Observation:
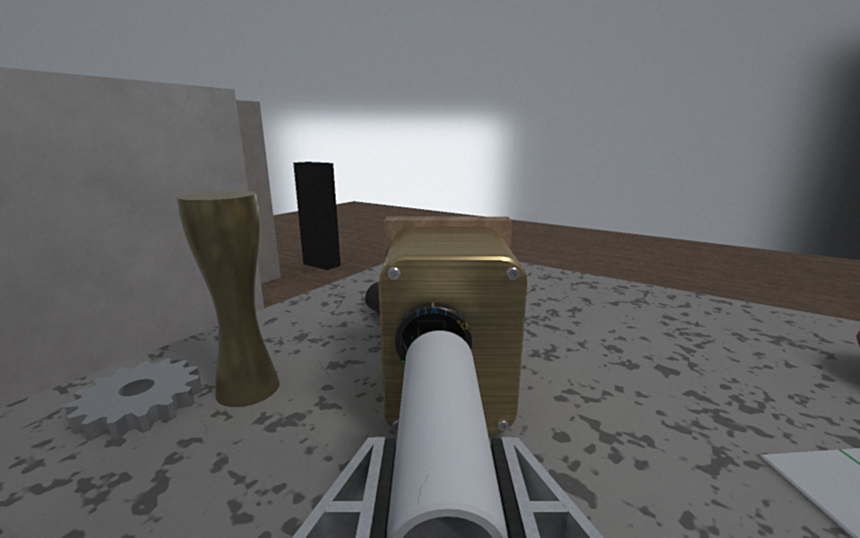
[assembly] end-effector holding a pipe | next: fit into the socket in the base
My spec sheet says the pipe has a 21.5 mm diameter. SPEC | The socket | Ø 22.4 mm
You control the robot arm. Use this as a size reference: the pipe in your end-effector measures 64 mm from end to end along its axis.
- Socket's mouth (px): (433, 342)
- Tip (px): (439, 361)
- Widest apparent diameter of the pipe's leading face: 67 px
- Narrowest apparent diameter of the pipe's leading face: 59 px
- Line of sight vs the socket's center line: 28°
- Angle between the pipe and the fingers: 0°
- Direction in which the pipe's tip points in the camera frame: [0.00, -0.30, 0.95]
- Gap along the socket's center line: 10.5 mm
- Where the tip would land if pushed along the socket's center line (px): (438, 345)
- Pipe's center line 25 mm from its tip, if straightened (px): (441, 411)

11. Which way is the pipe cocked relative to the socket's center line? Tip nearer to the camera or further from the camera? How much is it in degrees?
0°

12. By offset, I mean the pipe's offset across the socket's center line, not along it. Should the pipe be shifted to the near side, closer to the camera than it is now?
Yes

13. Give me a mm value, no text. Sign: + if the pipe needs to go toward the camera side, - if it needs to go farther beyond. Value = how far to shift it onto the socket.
0.9

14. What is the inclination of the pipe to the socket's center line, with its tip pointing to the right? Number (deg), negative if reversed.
0
